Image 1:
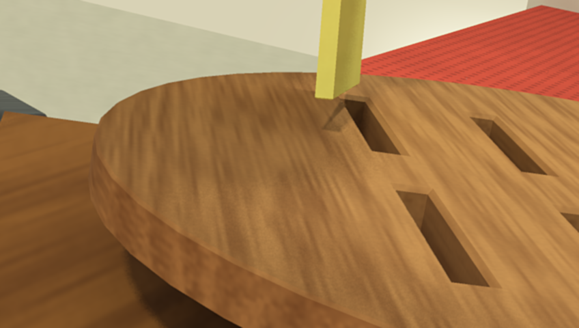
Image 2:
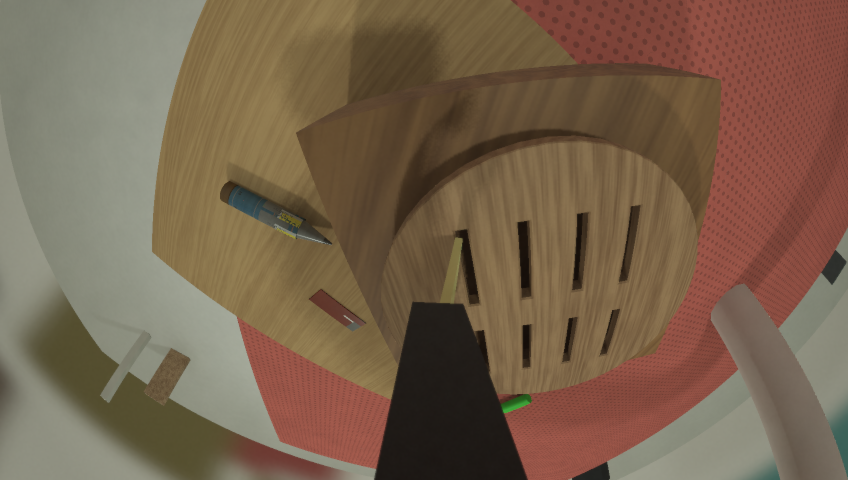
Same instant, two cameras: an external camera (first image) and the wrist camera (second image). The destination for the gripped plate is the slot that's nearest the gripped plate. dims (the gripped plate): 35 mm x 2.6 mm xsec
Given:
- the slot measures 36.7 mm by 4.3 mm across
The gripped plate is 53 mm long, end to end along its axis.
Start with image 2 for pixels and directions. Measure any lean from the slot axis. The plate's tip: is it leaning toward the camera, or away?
away

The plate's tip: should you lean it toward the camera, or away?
toward

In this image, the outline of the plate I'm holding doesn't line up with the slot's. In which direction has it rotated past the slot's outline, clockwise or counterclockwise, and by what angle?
Clockwise, 15°.

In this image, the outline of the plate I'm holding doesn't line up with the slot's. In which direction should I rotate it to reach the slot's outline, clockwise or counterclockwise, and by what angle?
Counterclockwise, 15°.

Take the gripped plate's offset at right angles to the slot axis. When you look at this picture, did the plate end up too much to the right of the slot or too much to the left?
left

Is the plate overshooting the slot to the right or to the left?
left

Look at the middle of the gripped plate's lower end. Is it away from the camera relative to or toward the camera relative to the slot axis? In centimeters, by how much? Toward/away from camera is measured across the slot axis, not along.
away, 0.03 cm

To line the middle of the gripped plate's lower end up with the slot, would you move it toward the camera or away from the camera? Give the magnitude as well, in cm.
toward, 0.03 cm
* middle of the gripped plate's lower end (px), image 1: (338, 90)
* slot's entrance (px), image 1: (370, 122)
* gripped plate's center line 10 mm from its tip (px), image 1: (344, 25)
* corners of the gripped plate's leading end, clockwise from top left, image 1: (314, 98), (343, 82), (359, 84), (332, 100)
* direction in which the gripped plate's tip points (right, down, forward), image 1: [-0.08, 0.99, 0.13]
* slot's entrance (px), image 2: (468, 271)
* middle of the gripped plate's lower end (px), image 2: (453, 279)
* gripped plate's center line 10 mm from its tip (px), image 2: (450, 295)
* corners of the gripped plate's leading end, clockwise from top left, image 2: (455, 237), (462, 238), (452, 314), (445, 313)
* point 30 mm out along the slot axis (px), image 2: (469, 333)
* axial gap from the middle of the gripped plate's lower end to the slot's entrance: 0.40 cm
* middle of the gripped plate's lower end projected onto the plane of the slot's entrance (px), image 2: (454, 272)
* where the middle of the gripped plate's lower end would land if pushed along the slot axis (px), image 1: (334, 116)
